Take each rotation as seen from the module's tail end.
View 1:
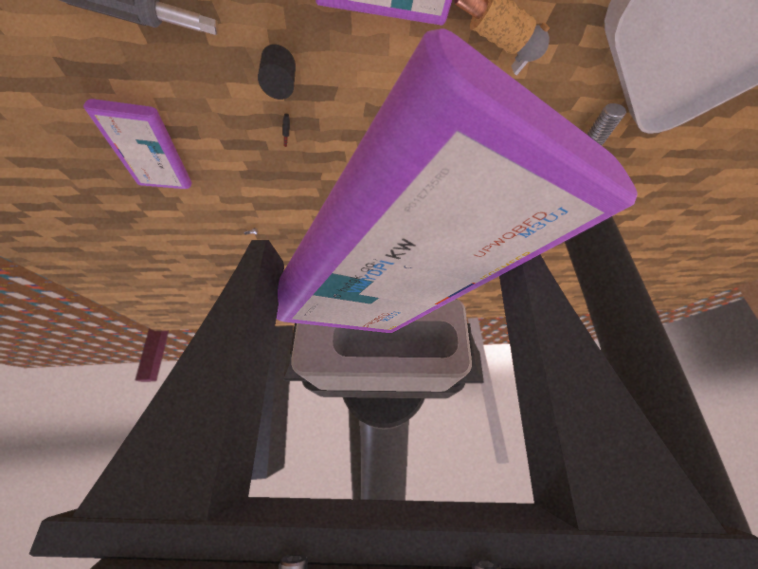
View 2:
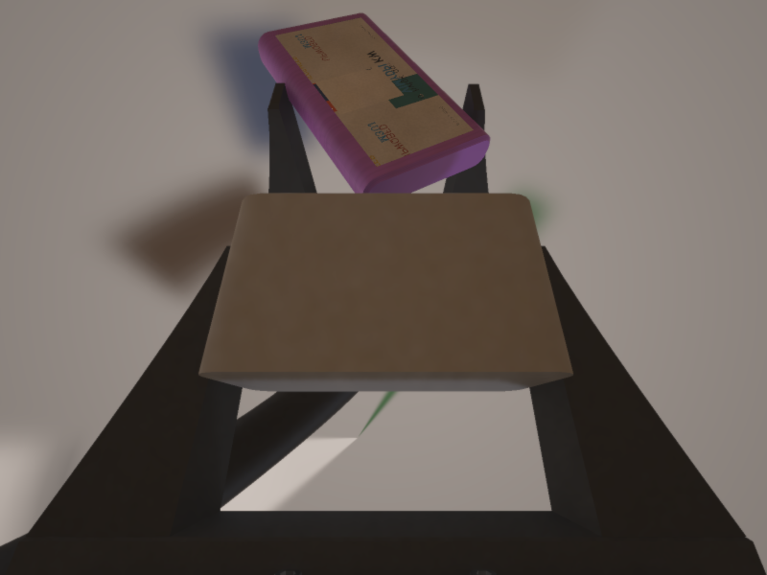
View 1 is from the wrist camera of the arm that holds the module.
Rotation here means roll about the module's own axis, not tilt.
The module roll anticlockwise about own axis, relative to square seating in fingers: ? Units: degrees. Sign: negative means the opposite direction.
6
